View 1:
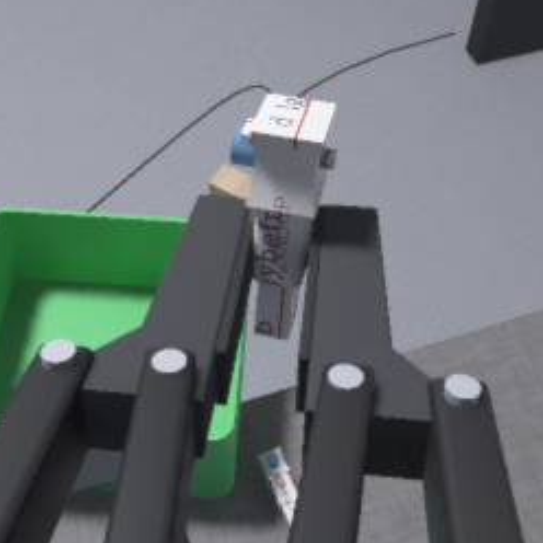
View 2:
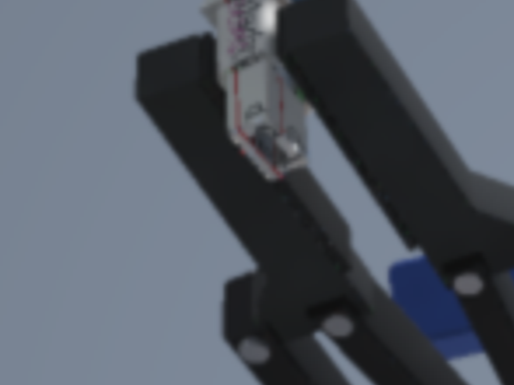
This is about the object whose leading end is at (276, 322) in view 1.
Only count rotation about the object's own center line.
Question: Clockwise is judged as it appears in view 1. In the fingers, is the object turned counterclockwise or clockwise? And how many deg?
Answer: Clockwise, 6.2°
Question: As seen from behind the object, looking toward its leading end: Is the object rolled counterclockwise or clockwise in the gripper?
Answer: Clockwise
